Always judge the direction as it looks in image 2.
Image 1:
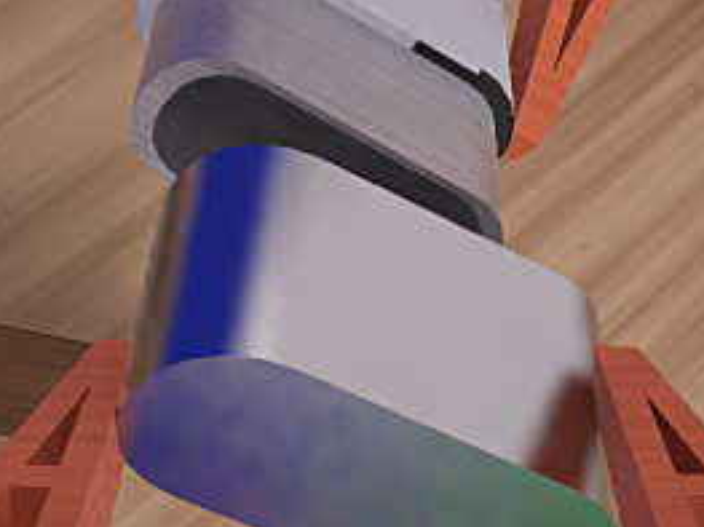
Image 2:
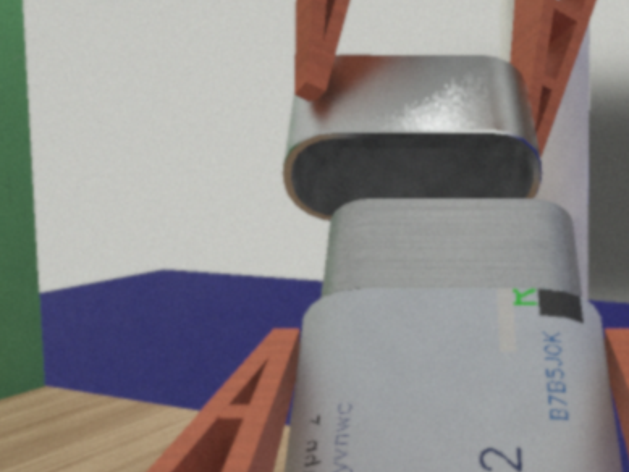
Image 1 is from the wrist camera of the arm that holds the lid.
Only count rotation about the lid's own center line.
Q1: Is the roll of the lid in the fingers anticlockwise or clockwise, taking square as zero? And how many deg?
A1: 31 deg anticlockwise
